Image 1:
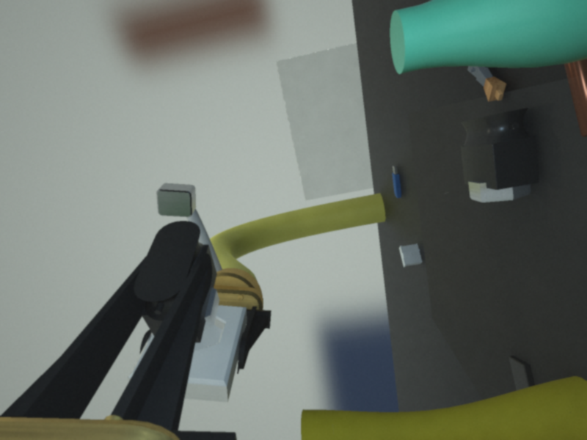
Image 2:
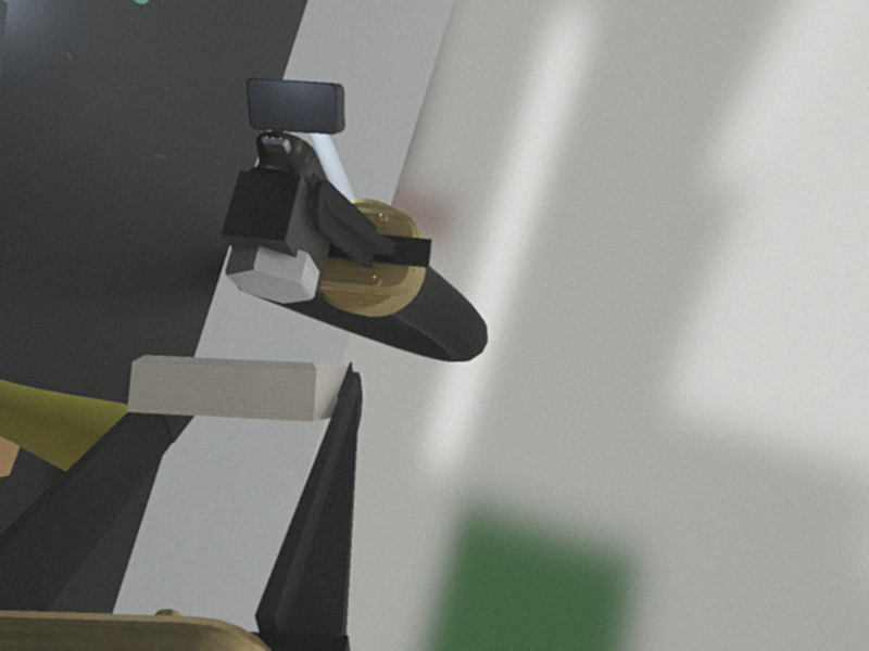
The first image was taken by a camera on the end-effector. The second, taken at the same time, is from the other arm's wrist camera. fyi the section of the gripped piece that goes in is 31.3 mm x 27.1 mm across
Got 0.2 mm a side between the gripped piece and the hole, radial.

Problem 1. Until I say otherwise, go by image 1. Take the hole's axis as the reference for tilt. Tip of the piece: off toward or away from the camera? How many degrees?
Away, 11°
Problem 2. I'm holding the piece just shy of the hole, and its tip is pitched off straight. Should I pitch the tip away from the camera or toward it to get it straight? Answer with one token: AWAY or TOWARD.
TOWARD
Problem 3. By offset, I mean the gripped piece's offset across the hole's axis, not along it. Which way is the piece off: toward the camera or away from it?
Toward the camera, 12.1 mm.
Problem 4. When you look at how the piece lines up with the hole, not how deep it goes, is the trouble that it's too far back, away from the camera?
No
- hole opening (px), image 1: [199, 329]
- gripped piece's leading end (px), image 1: [193, 313]
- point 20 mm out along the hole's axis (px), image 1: [196, 305]
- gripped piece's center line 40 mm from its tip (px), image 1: [173, 267]
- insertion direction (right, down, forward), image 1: [-0.05, 0.87, 0.50]
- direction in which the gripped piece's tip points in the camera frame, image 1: [0.03, 0.73, 0.68]
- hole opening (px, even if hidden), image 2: [255, 361]
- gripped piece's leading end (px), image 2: [269, 287]
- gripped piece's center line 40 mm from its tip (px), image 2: [294, 190]
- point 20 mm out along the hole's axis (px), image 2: [260, 300]
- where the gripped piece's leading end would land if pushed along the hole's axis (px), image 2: [264, 362]
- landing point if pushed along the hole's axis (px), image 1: [197, 346]
